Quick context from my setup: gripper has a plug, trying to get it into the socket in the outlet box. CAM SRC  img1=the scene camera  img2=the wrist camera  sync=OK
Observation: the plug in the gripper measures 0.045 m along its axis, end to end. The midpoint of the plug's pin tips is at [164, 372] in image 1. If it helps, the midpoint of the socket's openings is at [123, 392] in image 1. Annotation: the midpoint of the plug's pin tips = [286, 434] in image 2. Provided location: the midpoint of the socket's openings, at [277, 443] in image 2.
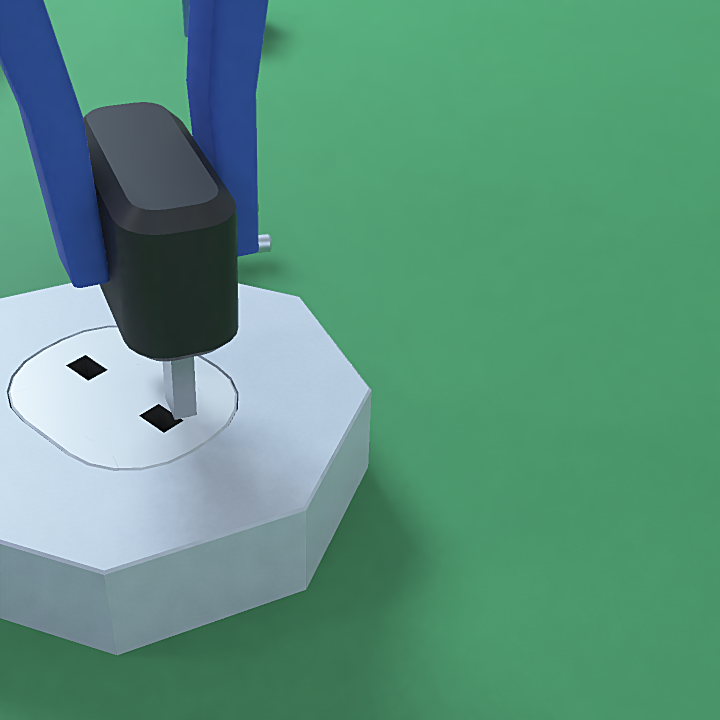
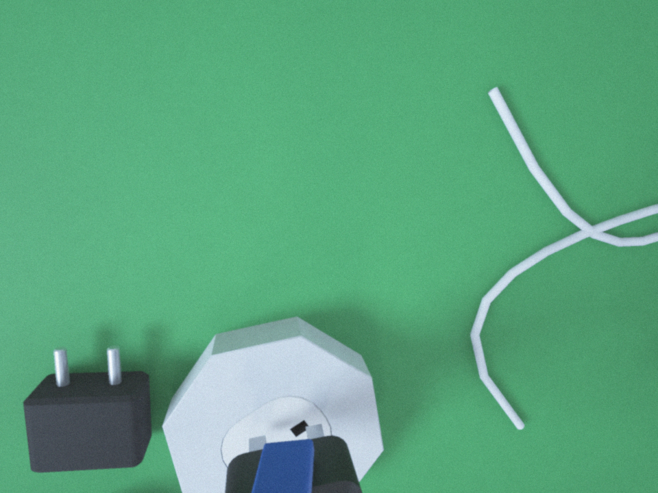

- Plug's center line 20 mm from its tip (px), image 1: [158, 282]
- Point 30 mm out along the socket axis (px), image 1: [105, 256]
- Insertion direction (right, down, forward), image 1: [-0.03, 0.80, 0.60]
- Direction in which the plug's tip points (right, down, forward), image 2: [-0.15, -0.20, 0.97]
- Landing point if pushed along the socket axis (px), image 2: [285, 425]
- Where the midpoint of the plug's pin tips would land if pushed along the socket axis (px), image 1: [166, 397]
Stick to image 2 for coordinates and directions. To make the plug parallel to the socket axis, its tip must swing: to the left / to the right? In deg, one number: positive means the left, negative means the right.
-1
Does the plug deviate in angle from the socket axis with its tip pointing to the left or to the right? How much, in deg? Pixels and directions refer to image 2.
1° left
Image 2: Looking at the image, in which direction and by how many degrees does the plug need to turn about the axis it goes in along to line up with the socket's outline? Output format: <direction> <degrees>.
counterclockwise 25
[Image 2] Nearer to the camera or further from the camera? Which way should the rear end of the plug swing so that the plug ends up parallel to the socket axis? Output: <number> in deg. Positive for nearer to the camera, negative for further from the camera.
-1
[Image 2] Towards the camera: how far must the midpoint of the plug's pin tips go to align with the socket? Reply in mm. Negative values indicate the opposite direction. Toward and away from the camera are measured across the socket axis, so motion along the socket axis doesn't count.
-7.6
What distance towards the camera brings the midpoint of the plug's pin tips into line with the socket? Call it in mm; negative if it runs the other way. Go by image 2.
-7.6
